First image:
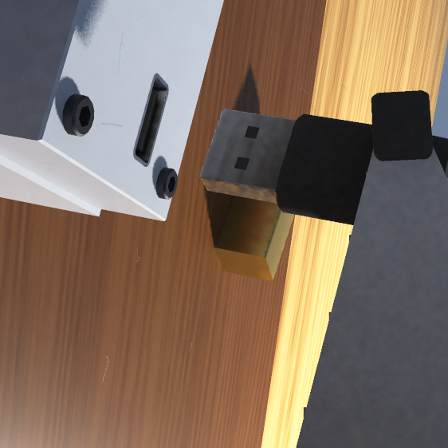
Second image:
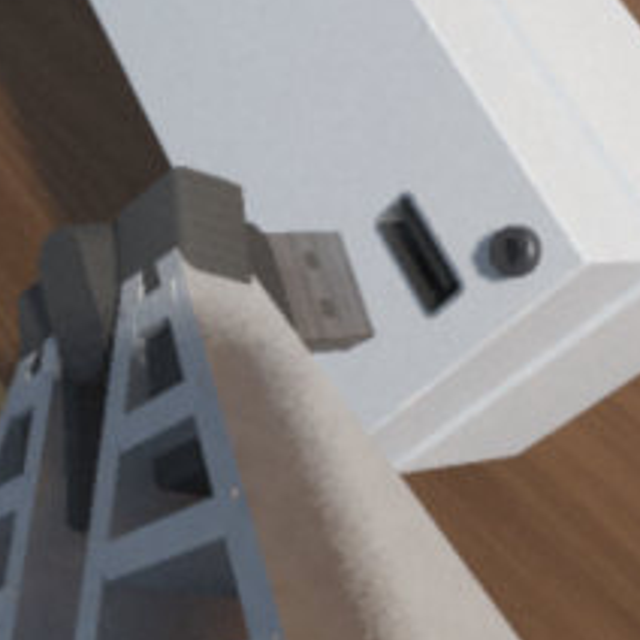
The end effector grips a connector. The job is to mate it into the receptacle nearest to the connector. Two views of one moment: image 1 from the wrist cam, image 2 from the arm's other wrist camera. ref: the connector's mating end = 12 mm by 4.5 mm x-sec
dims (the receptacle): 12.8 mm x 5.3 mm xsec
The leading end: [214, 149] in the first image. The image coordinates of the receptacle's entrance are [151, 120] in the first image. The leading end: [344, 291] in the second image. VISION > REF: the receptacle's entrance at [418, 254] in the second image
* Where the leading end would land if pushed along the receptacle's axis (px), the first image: [142, 136]
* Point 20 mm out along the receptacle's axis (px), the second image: [282, 258]
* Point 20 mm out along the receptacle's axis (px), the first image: [272, 140]
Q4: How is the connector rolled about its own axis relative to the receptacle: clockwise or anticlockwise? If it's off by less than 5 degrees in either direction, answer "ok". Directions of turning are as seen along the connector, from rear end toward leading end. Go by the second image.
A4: Clockwise
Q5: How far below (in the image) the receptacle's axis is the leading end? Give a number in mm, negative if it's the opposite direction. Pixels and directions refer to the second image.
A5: 4
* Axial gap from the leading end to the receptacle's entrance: 12 mm
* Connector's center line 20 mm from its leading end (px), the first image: [343, 171]
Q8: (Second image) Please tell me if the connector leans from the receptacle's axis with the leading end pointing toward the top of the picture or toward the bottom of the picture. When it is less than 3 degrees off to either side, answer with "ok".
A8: ok
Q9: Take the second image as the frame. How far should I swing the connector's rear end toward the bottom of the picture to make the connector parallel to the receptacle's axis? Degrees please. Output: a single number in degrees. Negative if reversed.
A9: 0.0
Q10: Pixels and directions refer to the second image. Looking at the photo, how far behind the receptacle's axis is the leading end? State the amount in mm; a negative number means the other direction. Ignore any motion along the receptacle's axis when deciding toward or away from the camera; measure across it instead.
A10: -1
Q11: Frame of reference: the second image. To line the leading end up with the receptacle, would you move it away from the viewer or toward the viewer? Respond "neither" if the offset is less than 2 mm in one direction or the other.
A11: neither
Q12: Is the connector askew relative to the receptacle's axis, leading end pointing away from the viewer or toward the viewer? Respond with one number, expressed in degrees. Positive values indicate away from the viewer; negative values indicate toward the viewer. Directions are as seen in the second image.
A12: 0.0
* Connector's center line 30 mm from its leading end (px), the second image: [111, 301]
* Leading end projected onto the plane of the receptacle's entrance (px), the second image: [422, 287]
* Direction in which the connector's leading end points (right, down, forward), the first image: [-0.96, -0.18, 0.22]
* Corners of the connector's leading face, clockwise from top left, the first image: [222, 107], [229, 123], [206, 191], [198, 177]
